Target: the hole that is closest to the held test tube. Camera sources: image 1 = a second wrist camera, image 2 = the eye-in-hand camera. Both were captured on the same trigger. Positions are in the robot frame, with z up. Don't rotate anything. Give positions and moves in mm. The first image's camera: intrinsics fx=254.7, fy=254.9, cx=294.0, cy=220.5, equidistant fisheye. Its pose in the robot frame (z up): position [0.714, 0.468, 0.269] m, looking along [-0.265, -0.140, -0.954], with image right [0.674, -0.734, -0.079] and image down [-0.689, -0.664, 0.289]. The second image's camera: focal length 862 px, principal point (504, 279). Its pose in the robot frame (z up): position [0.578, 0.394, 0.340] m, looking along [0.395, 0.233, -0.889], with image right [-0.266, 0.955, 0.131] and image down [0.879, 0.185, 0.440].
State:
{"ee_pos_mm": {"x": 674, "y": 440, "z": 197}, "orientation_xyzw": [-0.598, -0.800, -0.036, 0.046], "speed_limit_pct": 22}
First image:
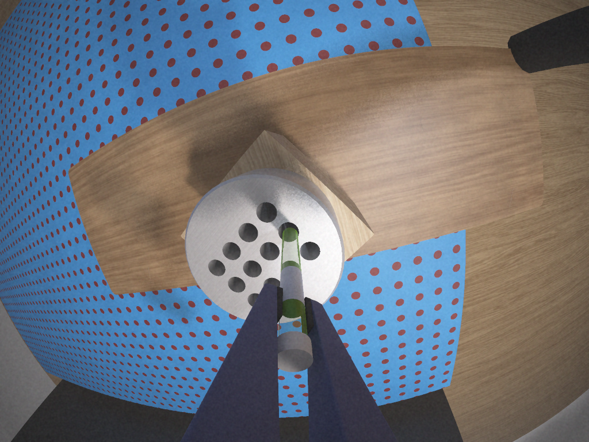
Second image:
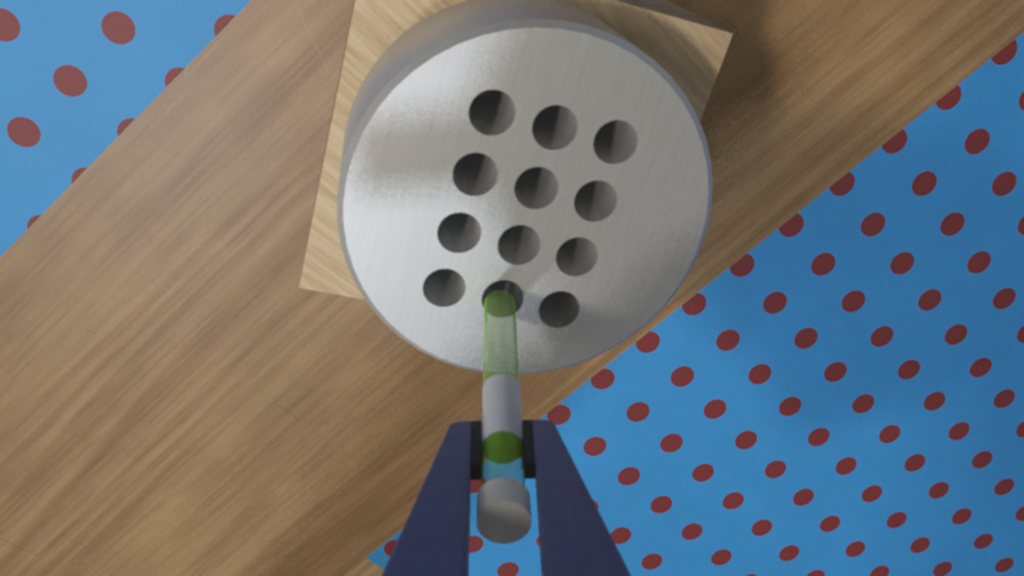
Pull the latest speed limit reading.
22%
